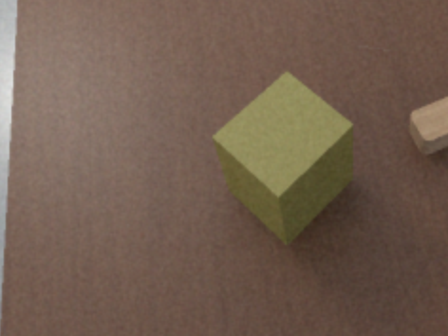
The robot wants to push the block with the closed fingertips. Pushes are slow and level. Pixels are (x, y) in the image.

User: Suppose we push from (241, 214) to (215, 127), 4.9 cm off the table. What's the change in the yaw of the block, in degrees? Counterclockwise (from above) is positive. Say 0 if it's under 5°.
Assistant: -22
